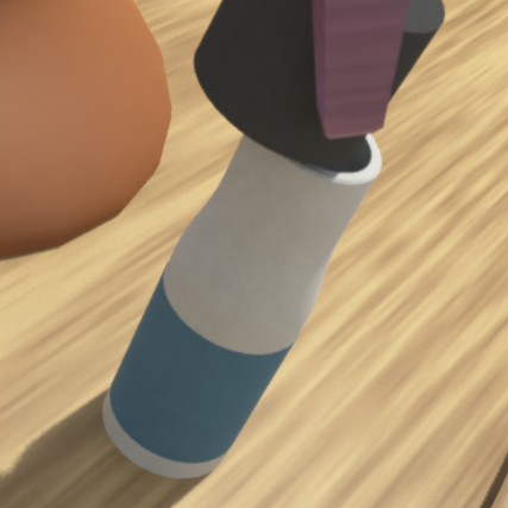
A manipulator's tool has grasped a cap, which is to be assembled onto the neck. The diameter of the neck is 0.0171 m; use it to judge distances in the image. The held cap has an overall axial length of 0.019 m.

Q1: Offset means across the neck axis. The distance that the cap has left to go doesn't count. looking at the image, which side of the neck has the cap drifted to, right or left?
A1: left

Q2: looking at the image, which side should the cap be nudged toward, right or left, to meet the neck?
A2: right

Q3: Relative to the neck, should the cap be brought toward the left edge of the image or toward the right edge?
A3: It should be brought toward the right edge.

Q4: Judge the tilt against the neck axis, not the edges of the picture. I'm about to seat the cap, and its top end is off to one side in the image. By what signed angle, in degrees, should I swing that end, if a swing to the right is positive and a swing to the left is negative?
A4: -4°

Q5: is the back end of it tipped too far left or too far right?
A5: right

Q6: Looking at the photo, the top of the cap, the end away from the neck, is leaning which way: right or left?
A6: right

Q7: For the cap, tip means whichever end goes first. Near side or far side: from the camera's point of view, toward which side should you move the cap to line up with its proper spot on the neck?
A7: Far side

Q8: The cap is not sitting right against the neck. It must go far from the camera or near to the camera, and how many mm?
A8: Far from the camera, by 2.1 mm.

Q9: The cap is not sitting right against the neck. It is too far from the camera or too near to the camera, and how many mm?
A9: Too near to the camera, by 2.1 mm.
